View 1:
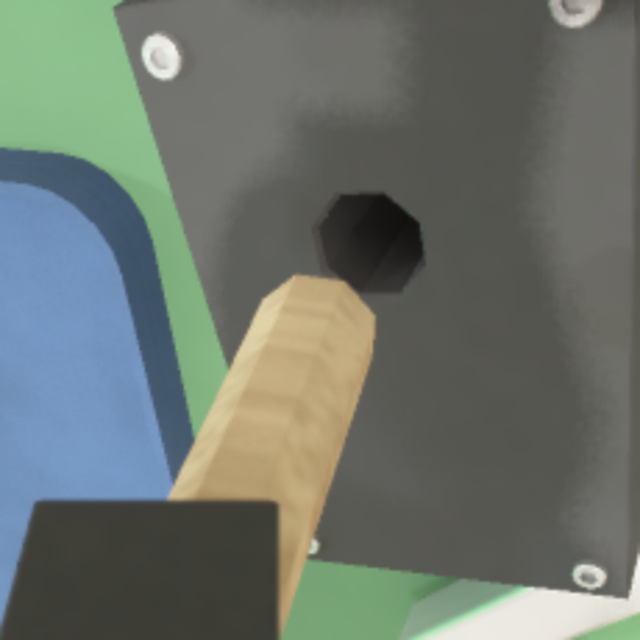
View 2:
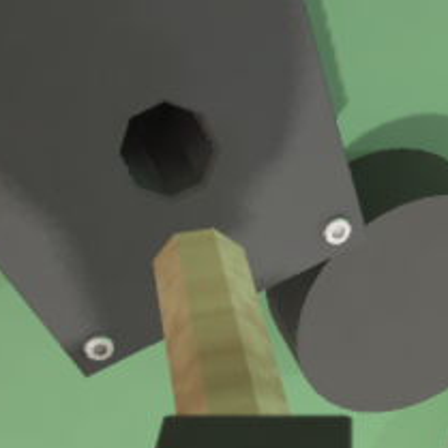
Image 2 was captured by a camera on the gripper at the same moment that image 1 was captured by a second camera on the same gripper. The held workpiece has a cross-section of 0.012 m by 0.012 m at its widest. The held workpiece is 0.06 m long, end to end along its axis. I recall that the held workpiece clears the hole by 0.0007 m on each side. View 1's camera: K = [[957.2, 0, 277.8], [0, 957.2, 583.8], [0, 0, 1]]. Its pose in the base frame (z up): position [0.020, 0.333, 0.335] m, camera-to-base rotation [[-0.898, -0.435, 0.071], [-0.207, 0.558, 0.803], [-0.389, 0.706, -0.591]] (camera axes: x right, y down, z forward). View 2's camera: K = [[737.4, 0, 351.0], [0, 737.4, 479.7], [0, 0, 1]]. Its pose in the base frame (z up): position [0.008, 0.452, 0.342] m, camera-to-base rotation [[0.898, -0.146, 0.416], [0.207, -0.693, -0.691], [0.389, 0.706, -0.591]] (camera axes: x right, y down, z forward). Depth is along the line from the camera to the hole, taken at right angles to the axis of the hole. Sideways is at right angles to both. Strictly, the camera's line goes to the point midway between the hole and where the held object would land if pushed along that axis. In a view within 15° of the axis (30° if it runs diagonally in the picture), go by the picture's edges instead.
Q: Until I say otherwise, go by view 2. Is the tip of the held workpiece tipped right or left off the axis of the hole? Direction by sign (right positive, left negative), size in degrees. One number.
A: 8

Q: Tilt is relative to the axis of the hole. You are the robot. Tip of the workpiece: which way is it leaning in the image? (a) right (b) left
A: a

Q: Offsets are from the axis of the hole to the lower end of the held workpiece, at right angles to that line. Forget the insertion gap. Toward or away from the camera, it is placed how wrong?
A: Too far away from the camera

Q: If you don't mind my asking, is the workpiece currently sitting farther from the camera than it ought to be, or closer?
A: farther
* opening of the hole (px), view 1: (369, 248)
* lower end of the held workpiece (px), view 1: (318, 326)
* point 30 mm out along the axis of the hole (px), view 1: (276, 388)
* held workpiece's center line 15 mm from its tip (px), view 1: (283, 413)
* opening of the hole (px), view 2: (168, 153)
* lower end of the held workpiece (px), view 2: (201, 269)
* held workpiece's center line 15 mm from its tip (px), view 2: (216, 339)
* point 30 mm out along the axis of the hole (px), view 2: (225, 258)
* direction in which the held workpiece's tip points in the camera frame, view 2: [-0.25, -0.76, 0.61]
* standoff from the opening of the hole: 24 mm
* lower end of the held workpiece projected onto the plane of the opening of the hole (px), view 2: (159, 185)
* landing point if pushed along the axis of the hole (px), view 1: (391, 218)

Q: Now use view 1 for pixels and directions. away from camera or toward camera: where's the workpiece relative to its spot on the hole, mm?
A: toward camera, 5 mm

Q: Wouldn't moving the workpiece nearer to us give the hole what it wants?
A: No
